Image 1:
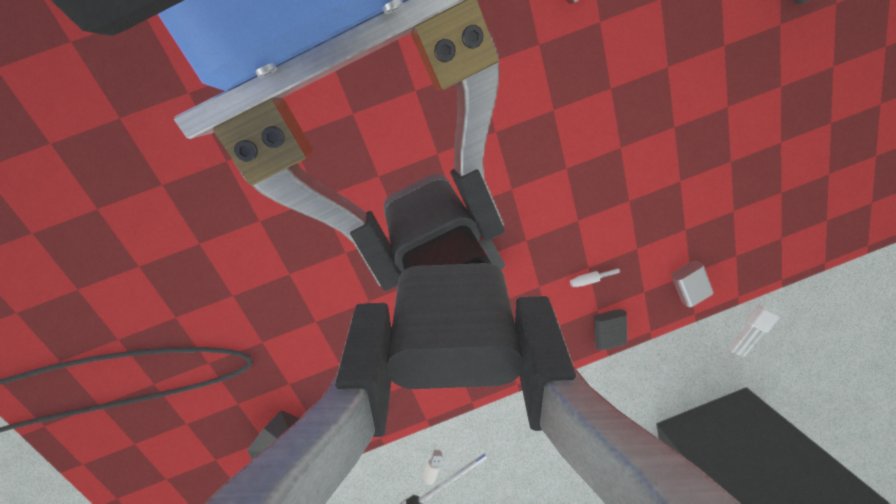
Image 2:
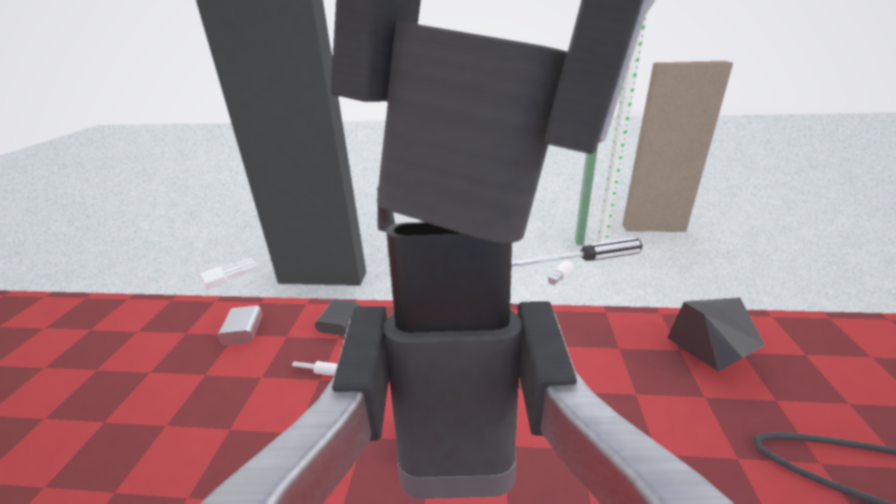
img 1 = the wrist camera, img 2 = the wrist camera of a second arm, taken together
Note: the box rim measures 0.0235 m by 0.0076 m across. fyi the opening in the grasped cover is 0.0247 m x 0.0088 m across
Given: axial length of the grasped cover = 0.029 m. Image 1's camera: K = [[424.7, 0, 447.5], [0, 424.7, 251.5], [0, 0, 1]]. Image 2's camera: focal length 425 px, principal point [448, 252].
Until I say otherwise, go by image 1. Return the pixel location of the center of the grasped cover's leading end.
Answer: [451, 282]
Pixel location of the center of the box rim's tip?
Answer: [451, 282]
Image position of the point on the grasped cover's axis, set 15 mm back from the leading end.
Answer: [452, 321]
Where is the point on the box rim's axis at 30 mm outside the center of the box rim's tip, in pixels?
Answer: [482, 358]
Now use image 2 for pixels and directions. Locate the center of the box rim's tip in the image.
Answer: [449, 227]
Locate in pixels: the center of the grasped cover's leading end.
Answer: [448, 217]
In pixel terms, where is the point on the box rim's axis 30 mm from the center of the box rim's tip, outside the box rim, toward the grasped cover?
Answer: [443, 47]
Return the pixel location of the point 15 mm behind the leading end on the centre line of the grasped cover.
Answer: [464, 131]
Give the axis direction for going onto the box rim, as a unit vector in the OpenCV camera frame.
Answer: [0.03, 0.91, 0.41]
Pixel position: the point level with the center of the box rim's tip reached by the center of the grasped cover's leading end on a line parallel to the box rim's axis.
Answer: [449, 231]
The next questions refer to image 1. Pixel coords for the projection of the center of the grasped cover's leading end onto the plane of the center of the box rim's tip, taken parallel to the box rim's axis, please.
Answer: [449, 276]
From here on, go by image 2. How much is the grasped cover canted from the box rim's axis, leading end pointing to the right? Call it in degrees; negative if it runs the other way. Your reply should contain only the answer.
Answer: -12
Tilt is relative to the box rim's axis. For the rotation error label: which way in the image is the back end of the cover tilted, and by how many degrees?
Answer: Right, 12°
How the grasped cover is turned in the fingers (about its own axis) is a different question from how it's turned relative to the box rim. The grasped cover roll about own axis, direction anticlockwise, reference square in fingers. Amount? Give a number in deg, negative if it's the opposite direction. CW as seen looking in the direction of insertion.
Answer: 0
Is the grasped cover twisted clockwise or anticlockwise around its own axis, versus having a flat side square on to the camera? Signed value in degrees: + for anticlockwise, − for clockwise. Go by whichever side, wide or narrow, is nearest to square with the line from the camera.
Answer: -17
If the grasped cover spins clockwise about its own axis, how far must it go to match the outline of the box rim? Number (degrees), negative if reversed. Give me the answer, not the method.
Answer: -21
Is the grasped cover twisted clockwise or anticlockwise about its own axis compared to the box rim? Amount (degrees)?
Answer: 21 deg clockwise
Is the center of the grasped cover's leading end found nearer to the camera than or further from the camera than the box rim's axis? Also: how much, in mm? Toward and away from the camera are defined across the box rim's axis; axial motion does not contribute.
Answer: 2 mm nearer
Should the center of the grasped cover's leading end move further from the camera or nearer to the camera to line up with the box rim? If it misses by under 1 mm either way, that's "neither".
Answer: Further
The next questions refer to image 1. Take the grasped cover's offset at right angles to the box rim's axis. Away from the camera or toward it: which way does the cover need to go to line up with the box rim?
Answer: away
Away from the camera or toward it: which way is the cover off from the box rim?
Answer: toward
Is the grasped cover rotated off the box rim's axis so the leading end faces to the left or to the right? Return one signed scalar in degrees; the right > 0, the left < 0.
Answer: 12
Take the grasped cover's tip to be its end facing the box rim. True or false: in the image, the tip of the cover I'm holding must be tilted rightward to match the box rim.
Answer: False
